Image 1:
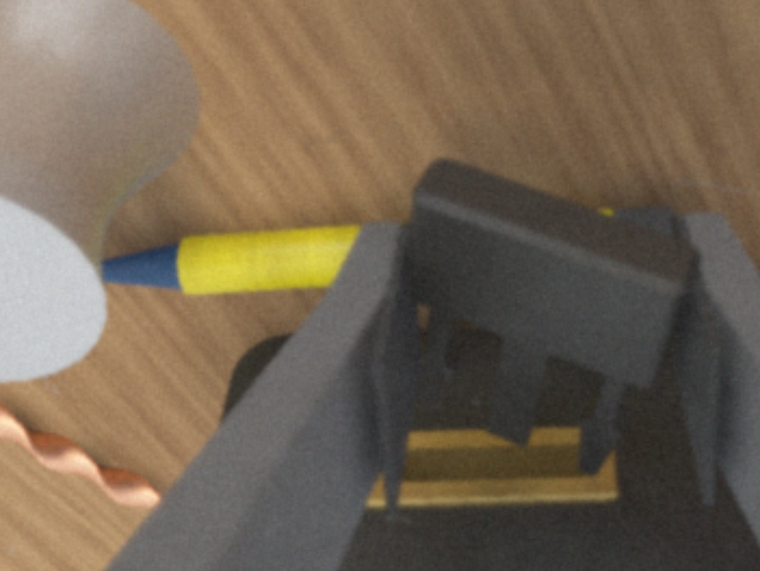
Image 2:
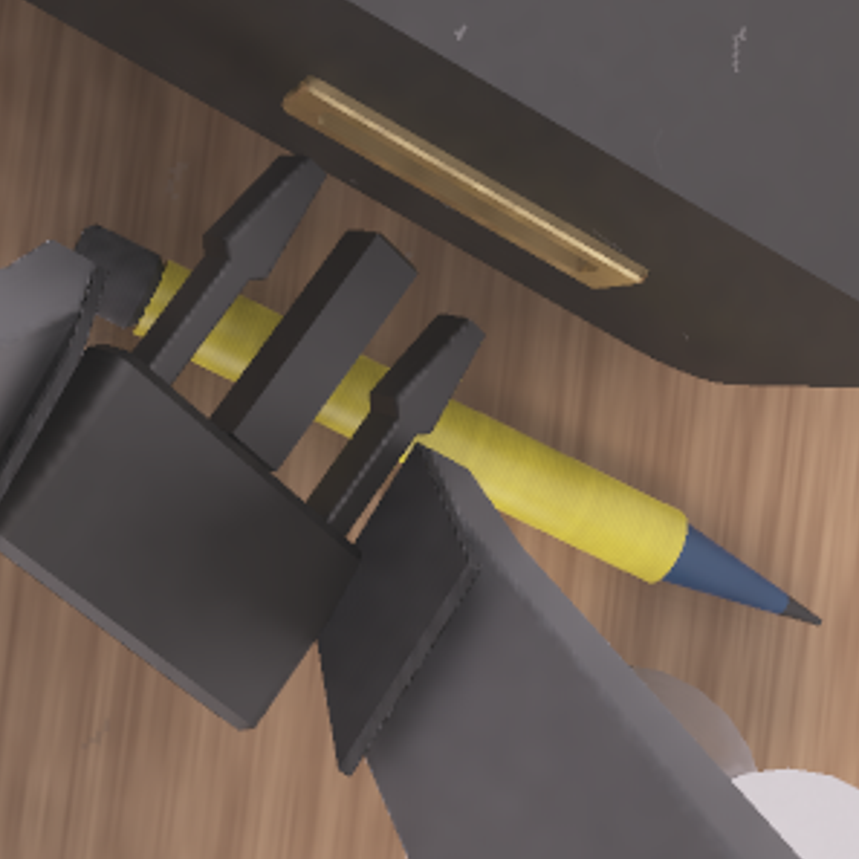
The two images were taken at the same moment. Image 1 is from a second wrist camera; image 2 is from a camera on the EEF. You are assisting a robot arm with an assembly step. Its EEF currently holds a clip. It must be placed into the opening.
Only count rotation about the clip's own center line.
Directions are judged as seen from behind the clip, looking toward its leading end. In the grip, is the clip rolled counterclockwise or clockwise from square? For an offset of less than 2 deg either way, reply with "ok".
Clockwise
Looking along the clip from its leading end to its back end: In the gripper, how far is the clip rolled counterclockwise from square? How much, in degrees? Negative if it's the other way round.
+21
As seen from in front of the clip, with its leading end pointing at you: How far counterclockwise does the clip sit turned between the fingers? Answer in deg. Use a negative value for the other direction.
+21
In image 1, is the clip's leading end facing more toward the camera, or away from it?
Away
